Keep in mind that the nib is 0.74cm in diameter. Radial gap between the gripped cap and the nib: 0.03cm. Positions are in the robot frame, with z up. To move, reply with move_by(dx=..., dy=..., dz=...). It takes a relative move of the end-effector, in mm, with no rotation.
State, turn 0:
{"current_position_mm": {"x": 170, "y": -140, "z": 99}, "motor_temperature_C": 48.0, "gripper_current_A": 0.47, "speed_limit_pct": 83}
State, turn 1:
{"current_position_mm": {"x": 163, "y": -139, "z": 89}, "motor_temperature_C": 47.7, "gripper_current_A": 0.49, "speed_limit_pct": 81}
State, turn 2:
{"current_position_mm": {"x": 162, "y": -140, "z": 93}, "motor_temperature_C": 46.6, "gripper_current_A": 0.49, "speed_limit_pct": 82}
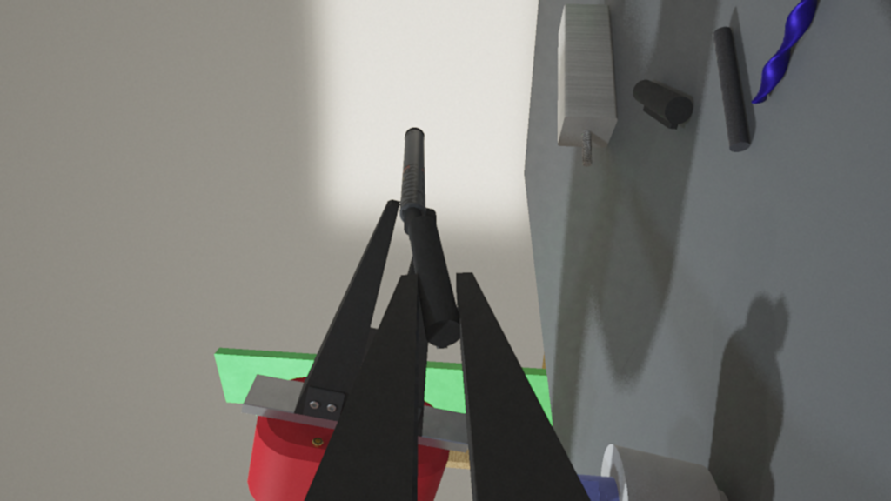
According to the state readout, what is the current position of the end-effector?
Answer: {"x": 162, "y": -140, "z": 93}

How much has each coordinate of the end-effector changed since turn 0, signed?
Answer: {"x": -8, "y": 0, "z": -6}
